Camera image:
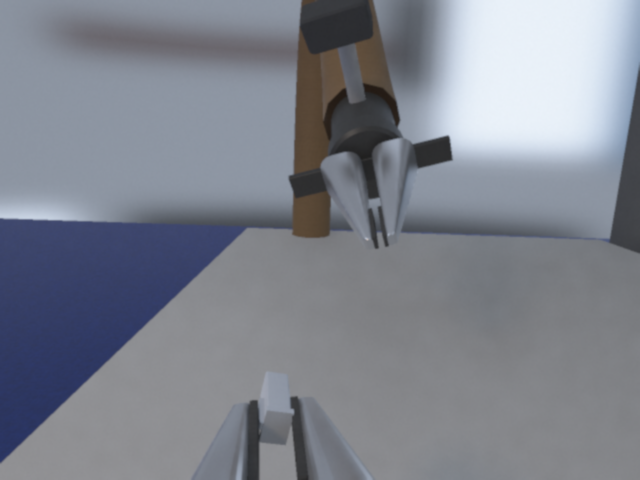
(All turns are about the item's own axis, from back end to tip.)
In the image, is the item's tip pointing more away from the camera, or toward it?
Away
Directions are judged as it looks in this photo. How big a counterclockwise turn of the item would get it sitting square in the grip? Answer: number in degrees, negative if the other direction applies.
15
